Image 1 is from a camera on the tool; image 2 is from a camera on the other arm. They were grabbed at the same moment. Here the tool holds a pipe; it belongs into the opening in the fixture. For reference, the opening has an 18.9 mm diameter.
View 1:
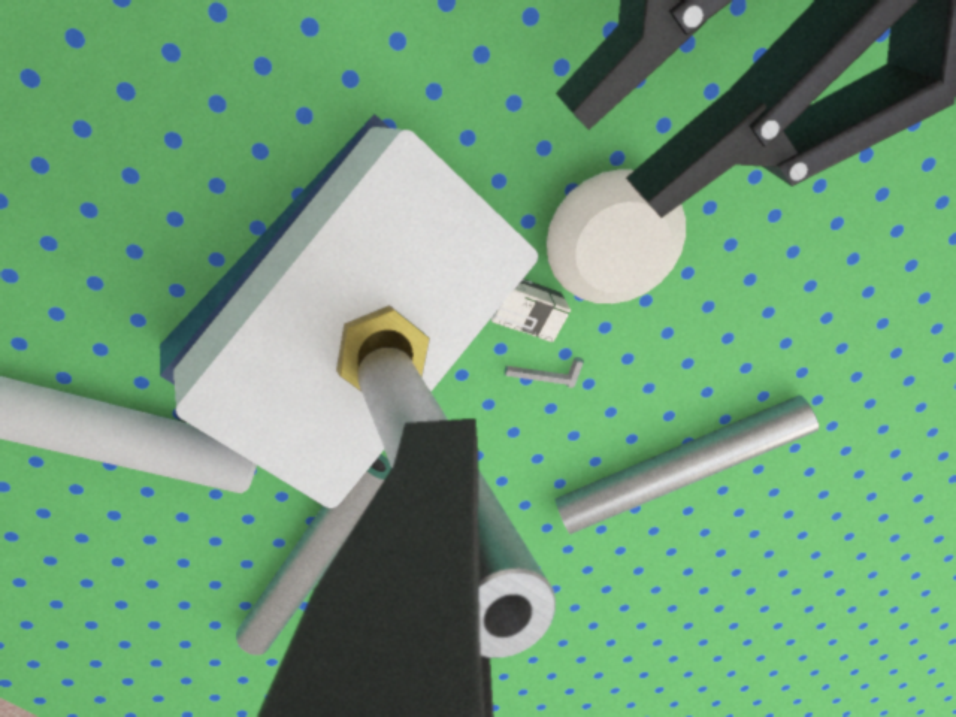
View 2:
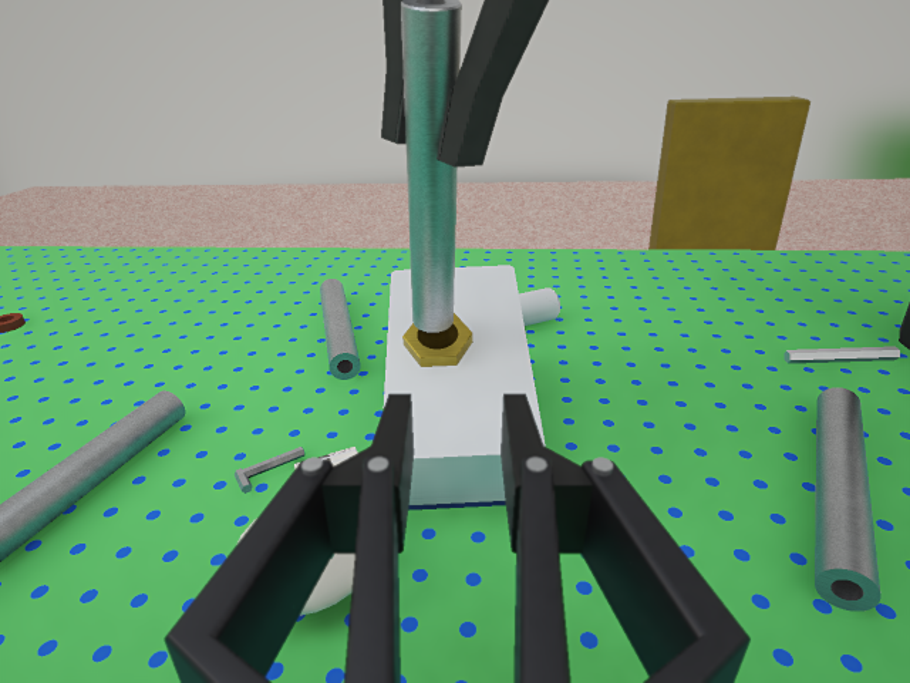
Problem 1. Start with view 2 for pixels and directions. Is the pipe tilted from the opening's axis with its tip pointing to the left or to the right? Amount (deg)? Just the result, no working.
Left, 3 degrees
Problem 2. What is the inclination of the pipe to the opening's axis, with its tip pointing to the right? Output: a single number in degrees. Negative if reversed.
-3
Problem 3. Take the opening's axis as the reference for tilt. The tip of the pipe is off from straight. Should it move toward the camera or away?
away
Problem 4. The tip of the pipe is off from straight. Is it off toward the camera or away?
toward
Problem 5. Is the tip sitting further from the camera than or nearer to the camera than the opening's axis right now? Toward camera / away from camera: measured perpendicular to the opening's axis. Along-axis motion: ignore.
Further
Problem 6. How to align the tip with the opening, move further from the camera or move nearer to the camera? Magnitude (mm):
Nearer, 4.1 mm
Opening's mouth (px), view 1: (385, 357)
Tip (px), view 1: (386, 375)
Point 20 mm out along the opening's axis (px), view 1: (402, 376)
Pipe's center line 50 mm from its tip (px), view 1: (418, 439)
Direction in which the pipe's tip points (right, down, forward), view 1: [-0.28, -0.32, 0.90]
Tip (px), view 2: (433, 318)
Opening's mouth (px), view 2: (437, 333)
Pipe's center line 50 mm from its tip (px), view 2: (432, 221)
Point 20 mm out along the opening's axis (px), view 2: (435, 301)
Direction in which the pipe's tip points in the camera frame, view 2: [-0.02, 0.74, 0.67]
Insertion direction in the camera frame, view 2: [0.02, 0.69, 0.73]
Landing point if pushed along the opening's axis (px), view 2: (433, 327)
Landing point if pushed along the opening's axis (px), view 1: (381, 369)
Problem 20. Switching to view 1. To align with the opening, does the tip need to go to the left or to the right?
Right
